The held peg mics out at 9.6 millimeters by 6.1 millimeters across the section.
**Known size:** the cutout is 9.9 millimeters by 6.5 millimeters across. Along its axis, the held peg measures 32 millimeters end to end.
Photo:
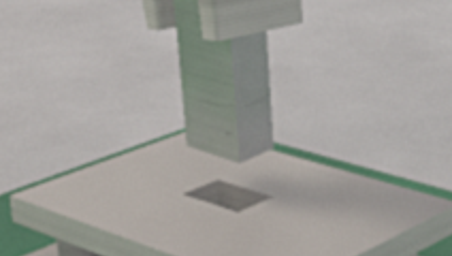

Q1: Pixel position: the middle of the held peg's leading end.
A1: (229, 147)
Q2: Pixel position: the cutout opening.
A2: (227, 195)
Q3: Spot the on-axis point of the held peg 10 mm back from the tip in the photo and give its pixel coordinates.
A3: (224, 72)
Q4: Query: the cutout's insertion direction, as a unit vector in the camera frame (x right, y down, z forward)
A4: [0.02, 0.93, 0.37]
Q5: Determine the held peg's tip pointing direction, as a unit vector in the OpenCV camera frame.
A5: [0.04, 0.91, 0.42]
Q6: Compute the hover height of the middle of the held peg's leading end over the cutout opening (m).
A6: 0.0056
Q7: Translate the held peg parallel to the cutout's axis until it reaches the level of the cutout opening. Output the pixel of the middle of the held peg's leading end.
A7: (232, 188)
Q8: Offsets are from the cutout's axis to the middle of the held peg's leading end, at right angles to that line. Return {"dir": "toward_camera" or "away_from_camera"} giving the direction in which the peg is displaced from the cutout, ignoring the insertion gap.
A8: {"dir": "away_from_camera"}
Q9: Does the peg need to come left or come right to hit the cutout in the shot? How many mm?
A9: Left, 0.6 mm
